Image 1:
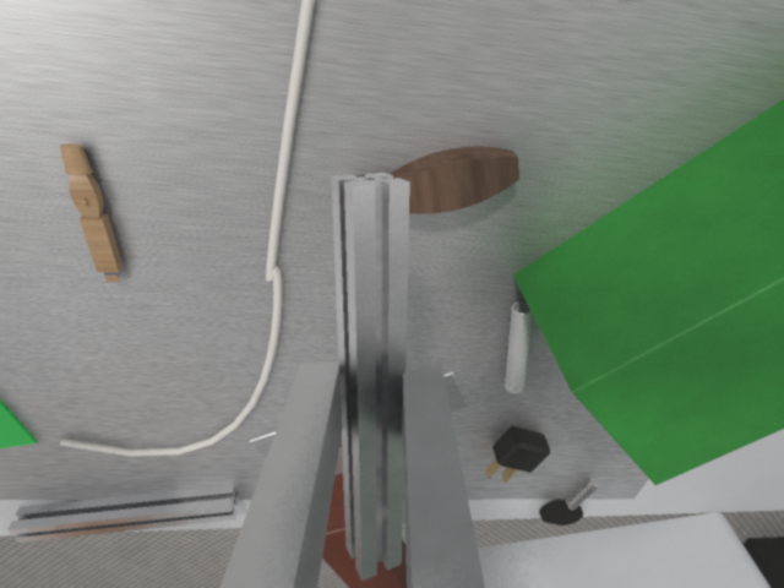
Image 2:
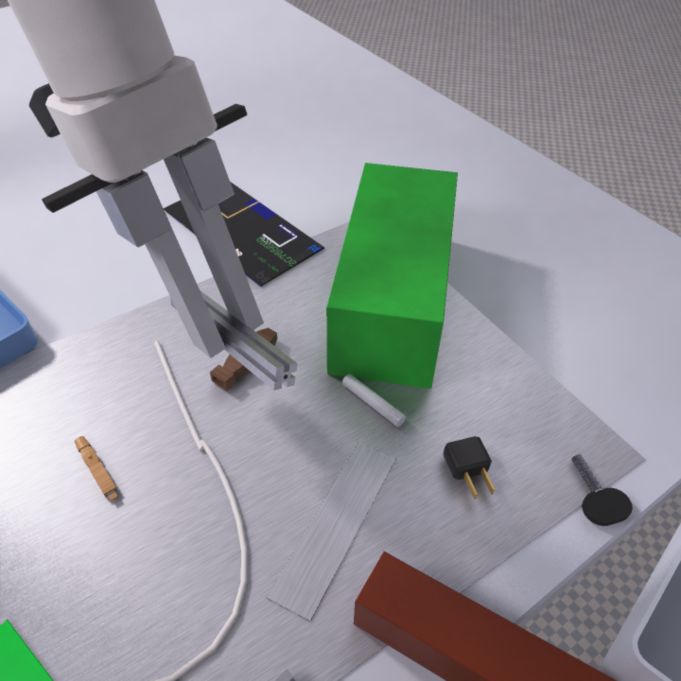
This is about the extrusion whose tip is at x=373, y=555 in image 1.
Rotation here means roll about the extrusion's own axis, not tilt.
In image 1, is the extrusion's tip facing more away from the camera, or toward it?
away
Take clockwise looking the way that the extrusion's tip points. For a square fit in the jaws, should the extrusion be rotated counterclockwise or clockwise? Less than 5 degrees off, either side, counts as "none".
clockwise
